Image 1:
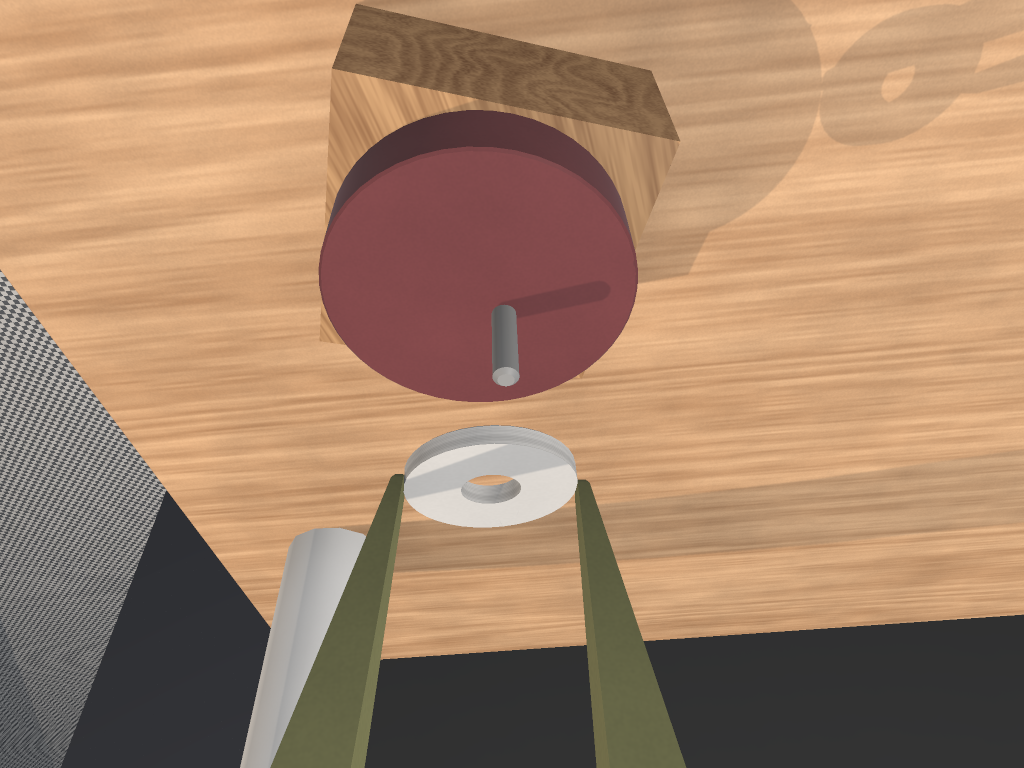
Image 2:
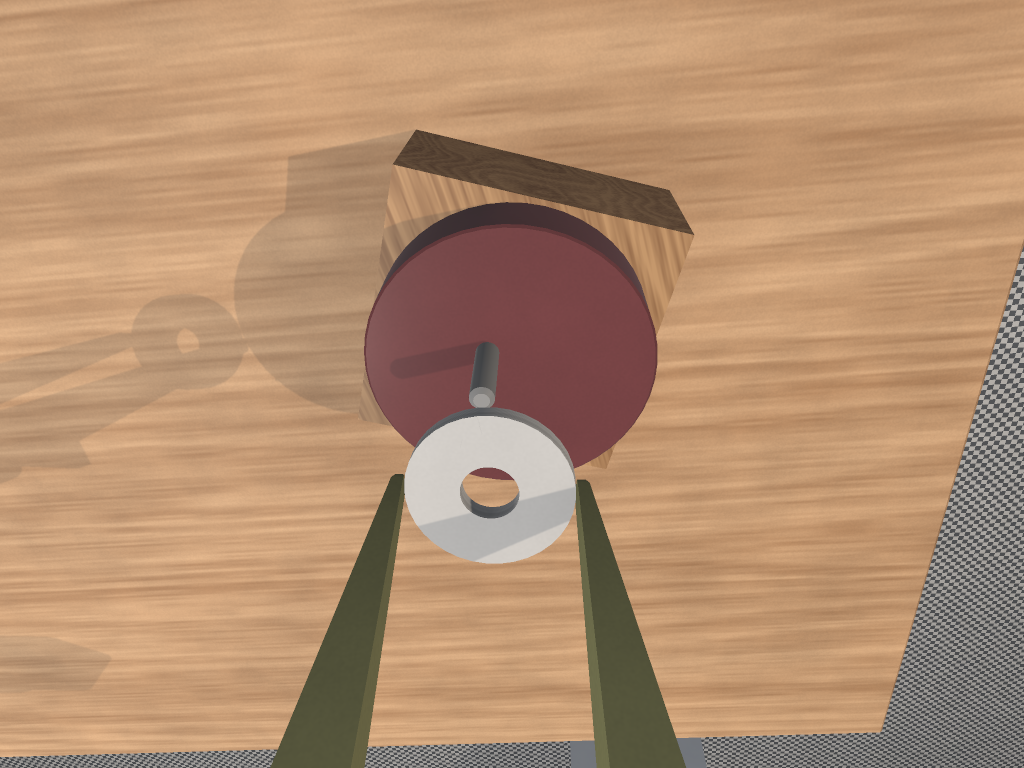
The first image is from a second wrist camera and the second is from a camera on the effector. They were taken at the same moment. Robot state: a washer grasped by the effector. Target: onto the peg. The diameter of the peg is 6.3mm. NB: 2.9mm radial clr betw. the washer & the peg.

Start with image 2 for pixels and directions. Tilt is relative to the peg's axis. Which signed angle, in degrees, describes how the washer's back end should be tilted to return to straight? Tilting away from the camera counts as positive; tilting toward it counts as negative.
+8°
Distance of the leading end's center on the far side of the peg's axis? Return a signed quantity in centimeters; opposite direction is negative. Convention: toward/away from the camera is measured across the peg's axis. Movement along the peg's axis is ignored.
0.15
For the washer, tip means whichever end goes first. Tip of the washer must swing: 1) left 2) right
1
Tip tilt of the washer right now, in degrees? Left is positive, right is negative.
-3°
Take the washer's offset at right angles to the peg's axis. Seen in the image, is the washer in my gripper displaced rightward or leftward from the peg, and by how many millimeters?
Rightward, 4.0 mm
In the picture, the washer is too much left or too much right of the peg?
Too much right
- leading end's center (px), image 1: (490, 471)
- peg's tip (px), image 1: (506, 380)
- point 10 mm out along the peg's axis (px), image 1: (507, 412)
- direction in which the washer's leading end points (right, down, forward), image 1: [-0.06, -0.80, 0.59]
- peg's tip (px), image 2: (481, 400)
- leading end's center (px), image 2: (491, 482)
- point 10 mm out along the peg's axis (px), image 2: (478, 424)
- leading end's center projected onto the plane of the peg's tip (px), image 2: (497, 407)
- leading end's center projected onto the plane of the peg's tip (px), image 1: (489, 374)
